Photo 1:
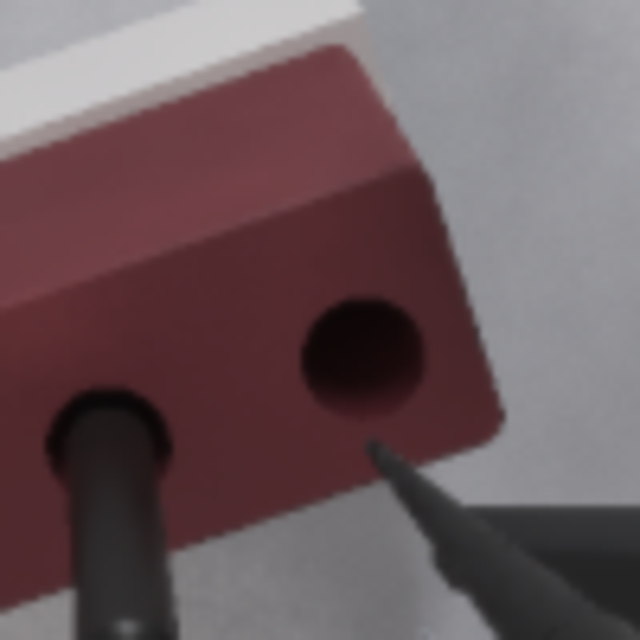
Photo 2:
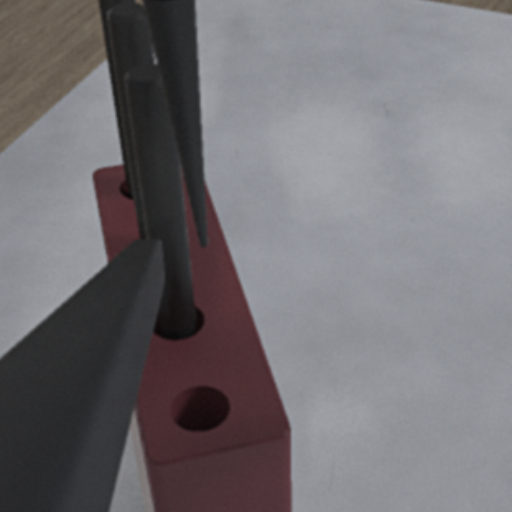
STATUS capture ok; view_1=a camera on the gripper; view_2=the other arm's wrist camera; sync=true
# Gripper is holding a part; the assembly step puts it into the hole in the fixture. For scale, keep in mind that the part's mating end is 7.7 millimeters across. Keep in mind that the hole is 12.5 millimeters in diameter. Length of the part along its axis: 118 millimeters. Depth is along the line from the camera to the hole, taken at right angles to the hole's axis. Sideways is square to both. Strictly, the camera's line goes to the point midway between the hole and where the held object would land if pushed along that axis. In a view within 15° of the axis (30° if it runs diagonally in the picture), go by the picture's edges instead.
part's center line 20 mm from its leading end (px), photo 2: (192, 165)
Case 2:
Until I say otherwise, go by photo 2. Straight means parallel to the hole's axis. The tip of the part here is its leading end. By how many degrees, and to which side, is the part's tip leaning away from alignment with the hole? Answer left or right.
2 degrees, right
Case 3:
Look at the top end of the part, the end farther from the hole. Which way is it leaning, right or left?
Left
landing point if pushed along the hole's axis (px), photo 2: (217, 395)
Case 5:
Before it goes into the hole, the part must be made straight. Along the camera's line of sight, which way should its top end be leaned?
Away from the camera
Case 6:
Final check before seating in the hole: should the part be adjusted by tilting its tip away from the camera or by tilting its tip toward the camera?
It should be adjusted by tilting its tip 9° toward the camera.
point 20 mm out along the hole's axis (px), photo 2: (192, 340)
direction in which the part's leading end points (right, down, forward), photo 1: [-0.28, -0.43, 0.86]
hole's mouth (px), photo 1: (363, 359)
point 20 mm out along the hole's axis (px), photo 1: (386, 414)
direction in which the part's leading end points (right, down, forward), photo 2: [0.03, 0.64, 0.77]
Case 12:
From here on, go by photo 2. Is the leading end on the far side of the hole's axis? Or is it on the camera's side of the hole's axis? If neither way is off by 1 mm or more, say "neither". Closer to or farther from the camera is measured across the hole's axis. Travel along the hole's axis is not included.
far side
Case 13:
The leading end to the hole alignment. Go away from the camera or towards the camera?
towards
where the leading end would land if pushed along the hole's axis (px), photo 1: (327, 328)
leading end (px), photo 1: (372, 447)
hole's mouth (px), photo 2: (200, 408)
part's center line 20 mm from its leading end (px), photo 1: (440, 518)
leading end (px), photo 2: (203, 244)
